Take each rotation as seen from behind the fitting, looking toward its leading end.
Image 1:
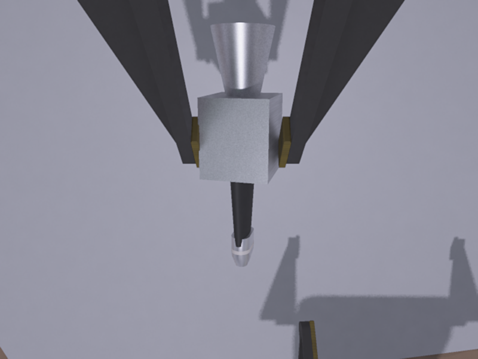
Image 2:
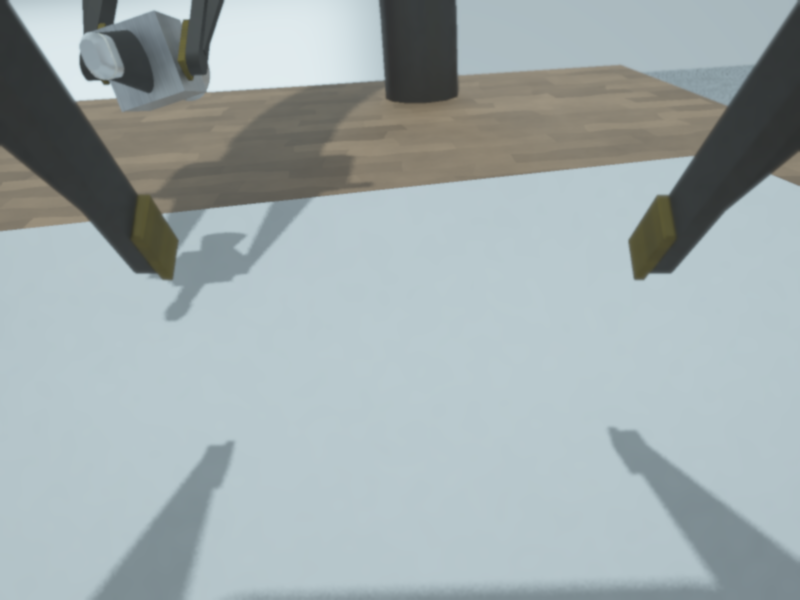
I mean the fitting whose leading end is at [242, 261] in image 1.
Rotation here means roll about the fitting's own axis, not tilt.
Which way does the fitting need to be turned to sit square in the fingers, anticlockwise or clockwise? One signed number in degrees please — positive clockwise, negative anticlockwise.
-14.4
